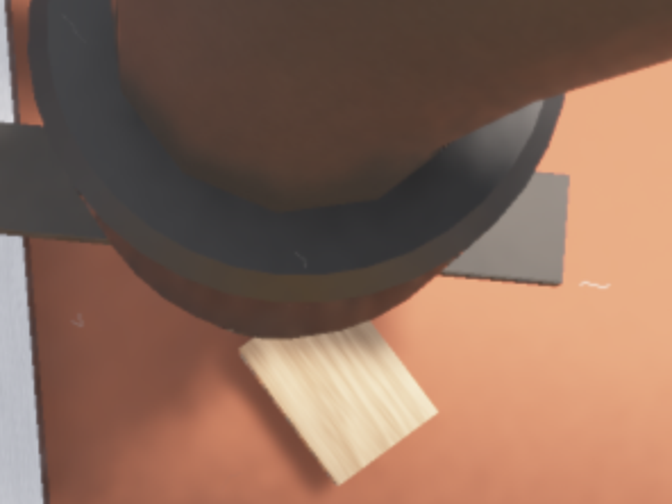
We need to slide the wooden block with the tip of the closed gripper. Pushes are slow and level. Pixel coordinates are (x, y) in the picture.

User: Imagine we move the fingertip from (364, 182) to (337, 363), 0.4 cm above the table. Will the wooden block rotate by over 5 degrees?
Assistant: Yes.
